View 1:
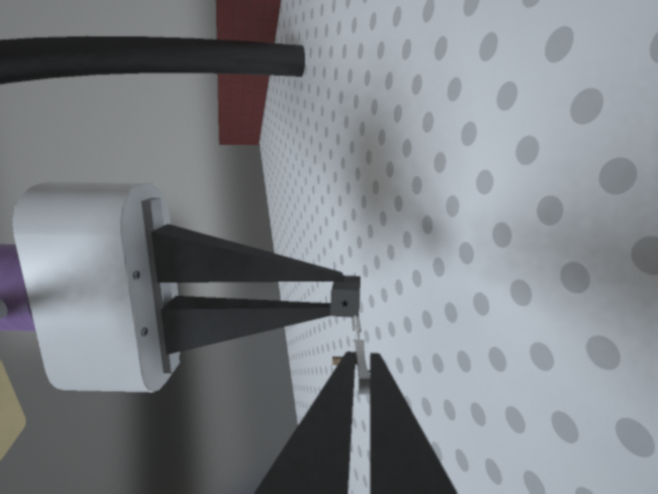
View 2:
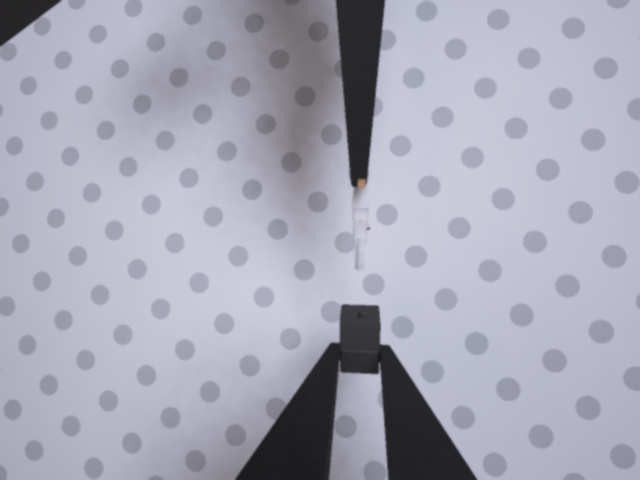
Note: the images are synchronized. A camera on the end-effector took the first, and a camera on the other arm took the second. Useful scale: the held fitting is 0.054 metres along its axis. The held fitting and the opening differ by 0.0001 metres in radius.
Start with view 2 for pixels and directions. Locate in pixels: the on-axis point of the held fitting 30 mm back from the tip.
[360, 198]
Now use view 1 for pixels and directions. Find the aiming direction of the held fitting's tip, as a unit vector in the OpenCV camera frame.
[0.01, -0.28, 0.96]
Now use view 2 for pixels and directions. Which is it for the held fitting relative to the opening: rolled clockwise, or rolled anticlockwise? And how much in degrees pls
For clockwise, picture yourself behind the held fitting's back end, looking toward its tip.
Can't tell exactly from this view: somewhere between 12.0° clockwise and 20.0° anticlockwise. A closer look or another angle would help.
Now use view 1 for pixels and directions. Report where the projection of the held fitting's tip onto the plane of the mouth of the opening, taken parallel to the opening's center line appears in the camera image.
[356, 303]
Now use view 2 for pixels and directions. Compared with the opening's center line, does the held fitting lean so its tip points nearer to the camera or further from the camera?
Nearer
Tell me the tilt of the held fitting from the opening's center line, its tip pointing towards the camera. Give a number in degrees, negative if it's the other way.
5.7
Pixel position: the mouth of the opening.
[360, 314]
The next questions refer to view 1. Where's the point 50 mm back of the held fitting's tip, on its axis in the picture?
[363, 380]
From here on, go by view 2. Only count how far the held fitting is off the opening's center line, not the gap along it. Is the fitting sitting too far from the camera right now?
Yes
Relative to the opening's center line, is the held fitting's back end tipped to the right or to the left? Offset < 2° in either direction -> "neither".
neither
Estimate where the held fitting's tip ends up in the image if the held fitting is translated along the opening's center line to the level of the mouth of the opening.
[359, 306]
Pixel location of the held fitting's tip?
[359, 269]
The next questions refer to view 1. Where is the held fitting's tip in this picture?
[355, 318]
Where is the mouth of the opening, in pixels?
[345, 303]
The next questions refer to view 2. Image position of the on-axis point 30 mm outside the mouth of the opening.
[360, 248]
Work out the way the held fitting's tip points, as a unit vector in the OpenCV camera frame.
[0.02, 0.96, 0.26]
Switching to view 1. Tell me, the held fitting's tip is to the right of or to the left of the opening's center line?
Right
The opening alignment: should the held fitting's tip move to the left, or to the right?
Left
